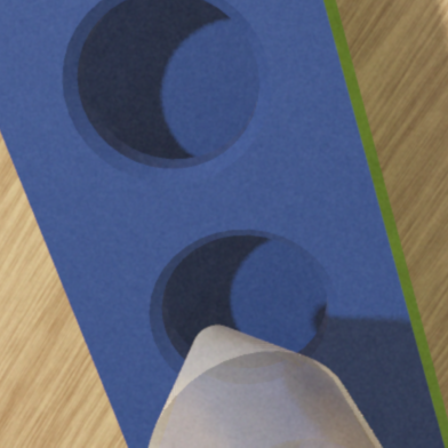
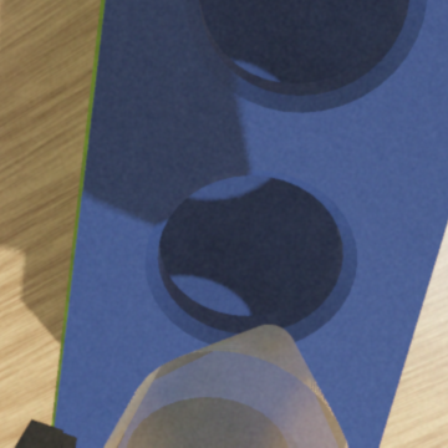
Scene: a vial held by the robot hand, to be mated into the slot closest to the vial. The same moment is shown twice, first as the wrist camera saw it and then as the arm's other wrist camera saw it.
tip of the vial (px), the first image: [214, 344]
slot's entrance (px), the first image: [244, 317]
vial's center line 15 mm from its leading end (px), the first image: [236, 399]
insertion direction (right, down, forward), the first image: [0.00, -0.28, 0.96]
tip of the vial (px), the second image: [271, 346]
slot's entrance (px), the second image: [250, 264]
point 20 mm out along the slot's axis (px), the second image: [259, 343]
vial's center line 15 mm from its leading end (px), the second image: [251, 404]
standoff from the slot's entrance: 14.5 mm
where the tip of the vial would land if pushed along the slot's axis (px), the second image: [264, 289]
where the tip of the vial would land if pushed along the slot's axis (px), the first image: [221, 300]

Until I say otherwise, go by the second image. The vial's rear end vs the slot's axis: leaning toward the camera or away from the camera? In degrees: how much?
9° toward

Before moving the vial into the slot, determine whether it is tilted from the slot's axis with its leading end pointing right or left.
right

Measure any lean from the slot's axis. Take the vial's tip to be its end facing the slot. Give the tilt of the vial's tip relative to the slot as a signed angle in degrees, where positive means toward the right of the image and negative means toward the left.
+14°

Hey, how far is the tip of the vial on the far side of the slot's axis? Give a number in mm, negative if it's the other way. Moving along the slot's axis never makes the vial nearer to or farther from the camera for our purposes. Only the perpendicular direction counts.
5.1

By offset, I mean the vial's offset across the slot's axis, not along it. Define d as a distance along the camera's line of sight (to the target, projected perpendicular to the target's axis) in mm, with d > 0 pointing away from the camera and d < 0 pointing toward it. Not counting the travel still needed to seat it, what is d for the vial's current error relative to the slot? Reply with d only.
5.1

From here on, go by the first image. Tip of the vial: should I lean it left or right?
Right.
